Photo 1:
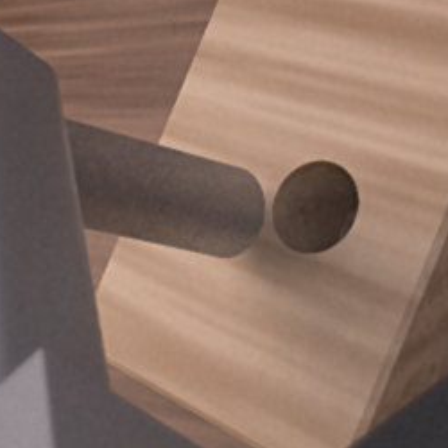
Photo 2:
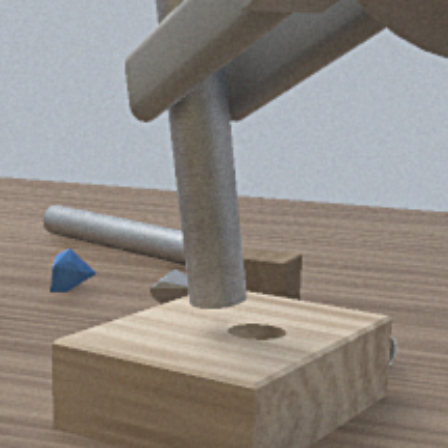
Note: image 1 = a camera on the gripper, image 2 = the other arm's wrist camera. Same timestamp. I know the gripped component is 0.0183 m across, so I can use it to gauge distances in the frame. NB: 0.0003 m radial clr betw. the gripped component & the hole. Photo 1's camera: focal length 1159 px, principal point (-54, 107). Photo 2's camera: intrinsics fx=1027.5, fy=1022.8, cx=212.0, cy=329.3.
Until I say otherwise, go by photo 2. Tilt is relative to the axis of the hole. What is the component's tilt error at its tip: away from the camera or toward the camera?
The tip is off by 4° away from the camera.
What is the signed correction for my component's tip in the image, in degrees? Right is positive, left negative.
-7°
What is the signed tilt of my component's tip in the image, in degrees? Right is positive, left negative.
7°
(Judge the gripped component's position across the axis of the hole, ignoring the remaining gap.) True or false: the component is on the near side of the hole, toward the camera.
True
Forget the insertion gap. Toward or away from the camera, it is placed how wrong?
Too much toward the camera
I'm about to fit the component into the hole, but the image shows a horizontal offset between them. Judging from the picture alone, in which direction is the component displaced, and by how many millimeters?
Left, 12.8 mm.
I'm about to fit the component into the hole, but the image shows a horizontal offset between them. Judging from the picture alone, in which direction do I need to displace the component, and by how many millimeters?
Right, 12.8 mm.
